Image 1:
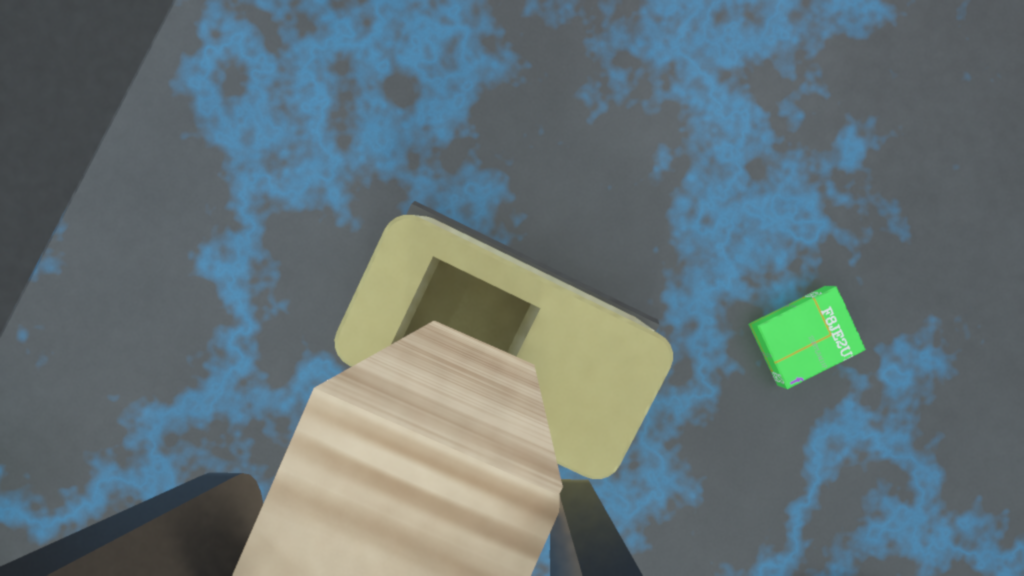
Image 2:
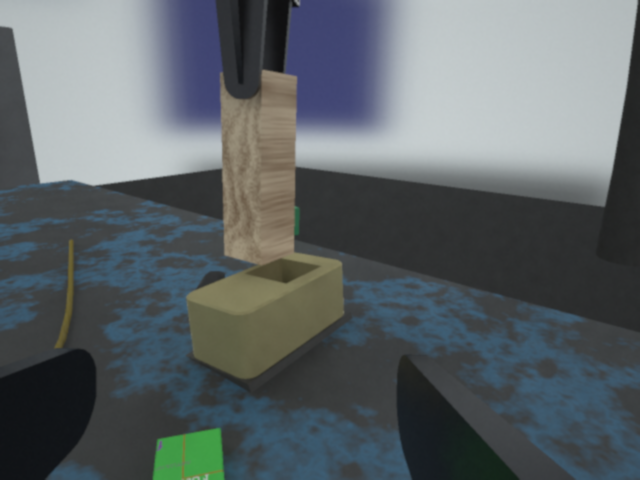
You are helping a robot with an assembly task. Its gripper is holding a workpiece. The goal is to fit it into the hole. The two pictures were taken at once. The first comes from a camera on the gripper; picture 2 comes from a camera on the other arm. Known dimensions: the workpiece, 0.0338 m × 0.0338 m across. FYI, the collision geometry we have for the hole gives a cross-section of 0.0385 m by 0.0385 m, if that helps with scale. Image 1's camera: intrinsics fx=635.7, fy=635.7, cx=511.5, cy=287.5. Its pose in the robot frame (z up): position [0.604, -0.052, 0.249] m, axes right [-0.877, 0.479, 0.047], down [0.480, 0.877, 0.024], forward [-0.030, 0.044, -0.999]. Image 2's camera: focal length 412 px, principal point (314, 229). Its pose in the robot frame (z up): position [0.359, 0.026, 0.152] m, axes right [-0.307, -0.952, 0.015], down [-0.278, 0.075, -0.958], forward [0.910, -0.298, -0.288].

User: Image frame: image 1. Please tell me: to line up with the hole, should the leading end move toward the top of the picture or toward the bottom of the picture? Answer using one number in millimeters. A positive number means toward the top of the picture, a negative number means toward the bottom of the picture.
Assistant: 15.9
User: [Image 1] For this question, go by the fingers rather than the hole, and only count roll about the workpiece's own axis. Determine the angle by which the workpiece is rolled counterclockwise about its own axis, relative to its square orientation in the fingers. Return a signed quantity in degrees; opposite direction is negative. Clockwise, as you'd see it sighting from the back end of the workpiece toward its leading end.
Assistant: -23
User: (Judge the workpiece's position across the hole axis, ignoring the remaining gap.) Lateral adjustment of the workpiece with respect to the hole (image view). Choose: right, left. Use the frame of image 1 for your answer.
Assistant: Left
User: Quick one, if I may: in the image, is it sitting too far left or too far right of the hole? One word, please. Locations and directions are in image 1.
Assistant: right
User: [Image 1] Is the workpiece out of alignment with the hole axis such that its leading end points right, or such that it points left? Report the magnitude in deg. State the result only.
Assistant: Right, 1°
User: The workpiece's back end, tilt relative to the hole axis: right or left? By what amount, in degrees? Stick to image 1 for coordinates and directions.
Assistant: Left, 1°
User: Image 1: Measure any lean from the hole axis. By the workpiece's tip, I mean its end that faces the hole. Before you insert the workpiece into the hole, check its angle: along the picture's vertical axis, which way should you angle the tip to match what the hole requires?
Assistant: Up
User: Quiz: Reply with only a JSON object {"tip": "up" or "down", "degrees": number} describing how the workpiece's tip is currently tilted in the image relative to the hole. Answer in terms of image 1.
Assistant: {"tip": "down", "degrees": 5}
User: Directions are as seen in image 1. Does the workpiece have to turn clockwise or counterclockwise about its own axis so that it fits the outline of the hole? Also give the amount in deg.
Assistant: Clockwise, 2°
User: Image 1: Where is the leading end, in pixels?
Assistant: (462, 392)
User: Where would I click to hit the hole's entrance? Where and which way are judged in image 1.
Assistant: (461, 335)
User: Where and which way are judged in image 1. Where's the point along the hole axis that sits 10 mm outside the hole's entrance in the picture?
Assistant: (459, 340)
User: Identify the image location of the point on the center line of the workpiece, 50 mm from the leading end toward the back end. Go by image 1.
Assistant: (444, 432)
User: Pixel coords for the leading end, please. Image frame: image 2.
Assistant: (259, 254)
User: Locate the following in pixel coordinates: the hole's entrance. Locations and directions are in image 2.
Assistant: (283, 269)
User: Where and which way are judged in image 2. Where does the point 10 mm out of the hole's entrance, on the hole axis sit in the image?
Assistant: (282, 256)
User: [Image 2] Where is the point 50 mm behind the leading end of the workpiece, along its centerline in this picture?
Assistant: (259, 182)
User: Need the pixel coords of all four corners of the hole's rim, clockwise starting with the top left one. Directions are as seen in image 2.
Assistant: (243, 273), (280, 258), (321, 266), (286, 283)
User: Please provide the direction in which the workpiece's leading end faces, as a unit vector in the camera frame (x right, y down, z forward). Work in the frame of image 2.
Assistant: [-0.03, 0.97, 0.24]
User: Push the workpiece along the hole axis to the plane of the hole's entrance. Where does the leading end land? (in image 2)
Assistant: (261, 269)
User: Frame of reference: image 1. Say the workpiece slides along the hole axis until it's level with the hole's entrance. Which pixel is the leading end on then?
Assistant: (464, 383)
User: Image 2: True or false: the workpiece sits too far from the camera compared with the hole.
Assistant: True
